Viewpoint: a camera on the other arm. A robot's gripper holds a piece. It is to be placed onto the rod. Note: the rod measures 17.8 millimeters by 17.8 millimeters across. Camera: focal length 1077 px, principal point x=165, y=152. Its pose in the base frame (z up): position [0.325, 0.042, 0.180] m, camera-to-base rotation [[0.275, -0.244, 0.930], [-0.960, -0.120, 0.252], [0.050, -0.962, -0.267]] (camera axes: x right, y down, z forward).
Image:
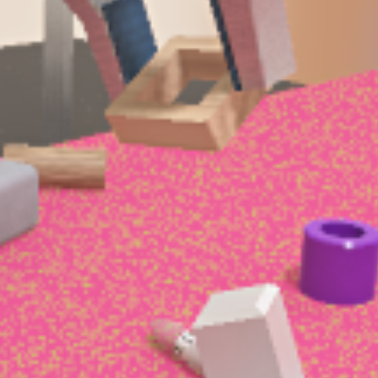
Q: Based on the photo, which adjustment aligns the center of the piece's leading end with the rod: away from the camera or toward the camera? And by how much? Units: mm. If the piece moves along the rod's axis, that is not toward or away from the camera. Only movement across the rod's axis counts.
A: Unclear from this view: somewhere between 1 mm toward and 10 mm away. A closer look or another angle would help.

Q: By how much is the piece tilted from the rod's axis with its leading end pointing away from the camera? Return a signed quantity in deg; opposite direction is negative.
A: 23

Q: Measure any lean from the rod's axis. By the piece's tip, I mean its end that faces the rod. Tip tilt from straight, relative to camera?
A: 23° away from the camera.

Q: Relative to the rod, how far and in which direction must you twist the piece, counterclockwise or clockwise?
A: Twist it 27° counterclockwise.

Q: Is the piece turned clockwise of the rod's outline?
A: Yes.

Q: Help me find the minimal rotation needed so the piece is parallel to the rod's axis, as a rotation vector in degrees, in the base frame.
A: [1, 23, -8]

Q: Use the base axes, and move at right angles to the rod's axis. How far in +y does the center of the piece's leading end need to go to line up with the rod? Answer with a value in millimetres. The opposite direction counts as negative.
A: 5

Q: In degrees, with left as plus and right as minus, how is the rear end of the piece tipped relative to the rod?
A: +8°

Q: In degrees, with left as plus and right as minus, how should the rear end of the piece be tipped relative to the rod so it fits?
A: -8°

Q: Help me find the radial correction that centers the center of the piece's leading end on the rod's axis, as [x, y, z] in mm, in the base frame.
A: [1.2, 5.3, -1.9]

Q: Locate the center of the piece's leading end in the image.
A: x=201, y=106

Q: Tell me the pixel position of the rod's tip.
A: x=233, y=299

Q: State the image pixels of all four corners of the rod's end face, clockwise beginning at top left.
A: x=212, y=293, x=267, y=283, x=255, y=305, x=198, y=315

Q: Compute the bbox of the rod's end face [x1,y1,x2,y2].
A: [198, 283, 267, 315]

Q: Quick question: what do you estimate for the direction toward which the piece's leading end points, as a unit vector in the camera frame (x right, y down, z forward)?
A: [0.38, 0.76, 0.53]

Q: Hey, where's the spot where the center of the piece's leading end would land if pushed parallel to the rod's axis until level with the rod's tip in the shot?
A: x=255, y=297
